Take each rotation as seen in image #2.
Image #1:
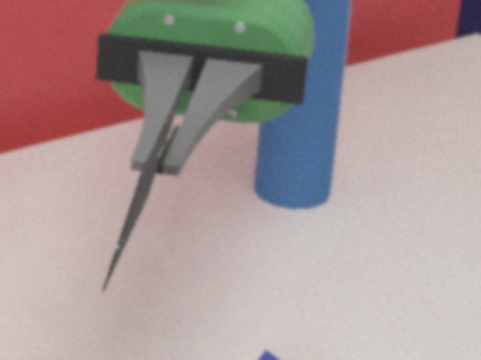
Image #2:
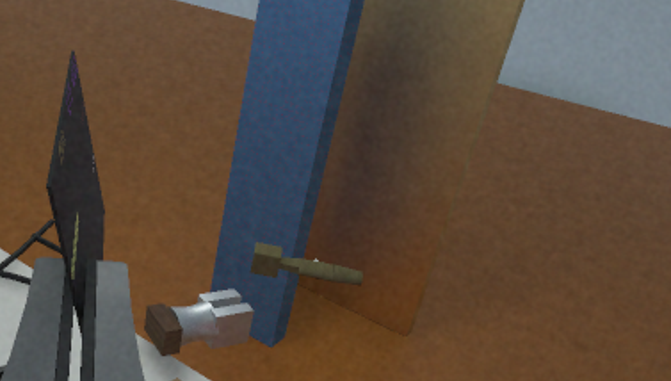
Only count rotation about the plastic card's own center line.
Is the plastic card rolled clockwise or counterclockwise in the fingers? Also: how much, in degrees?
counterclockwise, 13.3°
